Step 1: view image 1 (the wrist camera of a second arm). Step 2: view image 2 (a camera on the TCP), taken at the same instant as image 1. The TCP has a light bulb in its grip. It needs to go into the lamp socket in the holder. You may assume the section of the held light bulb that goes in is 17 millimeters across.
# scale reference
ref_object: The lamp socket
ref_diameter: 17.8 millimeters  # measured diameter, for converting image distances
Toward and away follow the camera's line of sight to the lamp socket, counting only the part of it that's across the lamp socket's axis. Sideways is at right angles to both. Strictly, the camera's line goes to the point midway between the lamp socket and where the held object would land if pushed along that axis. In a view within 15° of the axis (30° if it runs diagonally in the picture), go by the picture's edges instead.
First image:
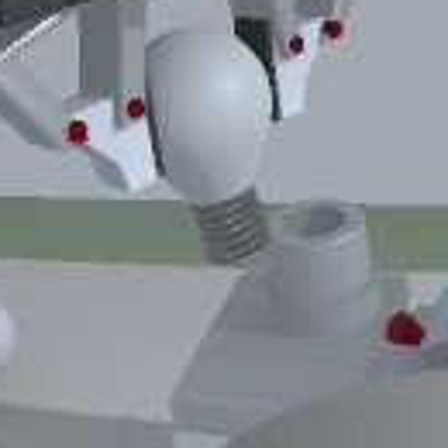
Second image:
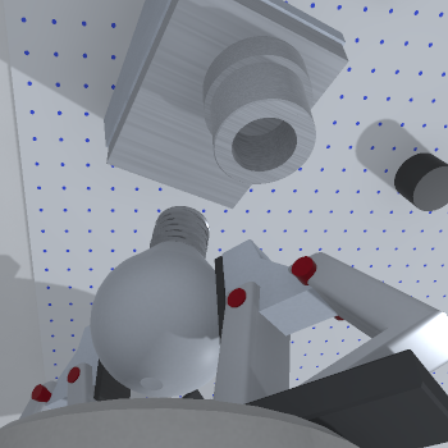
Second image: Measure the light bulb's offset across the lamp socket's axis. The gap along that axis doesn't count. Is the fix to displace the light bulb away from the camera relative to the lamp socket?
No
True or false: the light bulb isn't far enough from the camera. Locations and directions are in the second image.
False
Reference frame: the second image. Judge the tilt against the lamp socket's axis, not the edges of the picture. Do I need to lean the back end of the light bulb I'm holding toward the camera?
No.
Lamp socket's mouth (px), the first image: [315, 220]
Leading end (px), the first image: [241, 251]
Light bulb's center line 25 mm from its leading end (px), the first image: [211, 158]
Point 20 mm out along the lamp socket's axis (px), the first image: [306, 155]
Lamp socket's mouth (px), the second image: [264, 146]
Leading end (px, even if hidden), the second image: [182, 226]
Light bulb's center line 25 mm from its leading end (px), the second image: [171, 284]
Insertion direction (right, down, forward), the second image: [0.01, -0.81, 0.59]
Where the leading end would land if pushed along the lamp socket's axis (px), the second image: [182, 208]
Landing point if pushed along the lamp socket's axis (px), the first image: [246, 278]
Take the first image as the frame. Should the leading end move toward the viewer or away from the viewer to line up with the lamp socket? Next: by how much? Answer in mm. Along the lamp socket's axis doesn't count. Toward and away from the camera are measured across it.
25 mm away
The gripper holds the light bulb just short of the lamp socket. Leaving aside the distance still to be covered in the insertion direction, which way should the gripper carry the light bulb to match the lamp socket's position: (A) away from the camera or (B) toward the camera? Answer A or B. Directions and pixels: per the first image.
A
